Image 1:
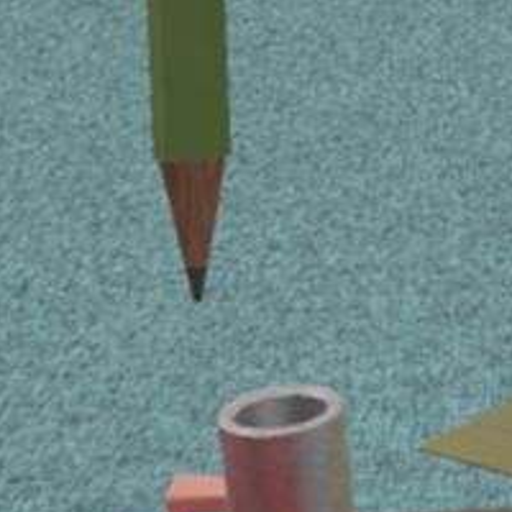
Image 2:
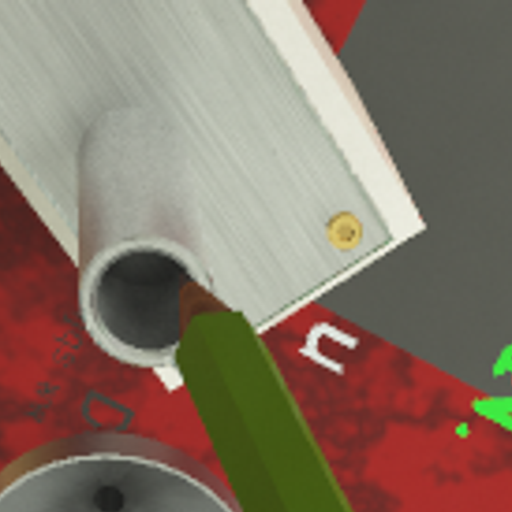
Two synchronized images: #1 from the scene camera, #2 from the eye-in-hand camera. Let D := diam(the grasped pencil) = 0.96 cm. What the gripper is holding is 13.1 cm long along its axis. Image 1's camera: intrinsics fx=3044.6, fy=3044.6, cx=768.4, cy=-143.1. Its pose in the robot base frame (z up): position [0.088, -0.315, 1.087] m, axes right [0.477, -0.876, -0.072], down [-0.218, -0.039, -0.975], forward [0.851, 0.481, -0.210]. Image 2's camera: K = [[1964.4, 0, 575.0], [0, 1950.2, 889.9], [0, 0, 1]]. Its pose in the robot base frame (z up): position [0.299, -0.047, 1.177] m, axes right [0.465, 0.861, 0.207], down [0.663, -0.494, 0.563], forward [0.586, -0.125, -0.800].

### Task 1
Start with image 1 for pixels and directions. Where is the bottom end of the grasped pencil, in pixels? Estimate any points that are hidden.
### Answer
[197, 301]
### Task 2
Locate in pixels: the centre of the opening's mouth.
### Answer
[280, 407]
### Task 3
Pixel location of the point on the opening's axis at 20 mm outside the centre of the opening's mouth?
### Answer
[262, 253]
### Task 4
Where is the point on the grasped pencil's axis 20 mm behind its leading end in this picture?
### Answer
[191, 138]
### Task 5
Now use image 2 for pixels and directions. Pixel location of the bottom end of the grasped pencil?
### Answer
[183, 276]
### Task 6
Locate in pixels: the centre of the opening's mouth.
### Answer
[148, 303]
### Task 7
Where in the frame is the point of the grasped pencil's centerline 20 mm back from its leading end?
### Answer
[224, 361]
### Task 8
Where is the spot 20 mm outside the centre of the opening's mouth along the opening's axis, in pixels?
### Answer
[154, 363]
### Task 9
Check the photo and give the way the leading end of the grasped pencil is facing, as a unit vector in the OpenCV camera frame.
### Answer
[-0.34, -0.64, 0.68]
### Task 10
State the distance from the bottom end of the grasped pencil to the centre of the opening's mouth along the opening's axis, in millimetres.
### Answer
14.6
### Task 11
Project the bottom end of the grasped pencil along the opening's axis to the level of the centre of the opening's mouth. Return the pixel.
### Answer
[177, 237]
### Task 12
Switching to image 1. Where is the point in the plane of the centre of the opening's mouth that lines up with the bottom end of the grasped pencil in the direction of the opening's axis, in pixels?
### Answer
[211, 413]
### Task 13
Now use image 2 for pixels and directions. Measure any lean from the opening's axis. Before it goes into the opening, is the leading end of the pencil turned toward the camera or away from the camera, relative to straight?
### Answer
toward
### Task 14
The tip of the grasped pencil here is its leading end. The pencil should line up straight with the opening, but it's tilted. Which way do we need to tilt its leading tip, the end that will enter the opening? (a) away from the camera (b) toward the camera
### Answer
a
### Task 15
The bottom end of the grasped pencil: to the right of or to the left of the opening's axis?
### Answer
Right
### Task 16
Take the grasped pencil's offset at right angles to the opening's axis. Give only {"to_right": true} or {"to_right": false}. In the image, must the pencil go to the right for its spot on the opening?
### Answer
{"to_right": false}
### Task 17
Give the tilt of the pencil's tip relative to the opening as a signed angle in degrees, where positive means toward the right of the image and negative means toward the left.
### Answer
-8°
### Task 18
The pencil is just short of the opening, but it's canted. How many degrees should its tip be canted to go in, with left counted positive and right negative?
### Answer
-8°
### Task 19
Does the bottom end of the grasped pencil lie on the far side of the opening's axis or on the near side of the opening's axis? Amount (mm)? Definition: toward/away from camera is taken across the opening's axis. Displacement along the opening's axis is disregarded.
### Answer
7.4 mm to the near side
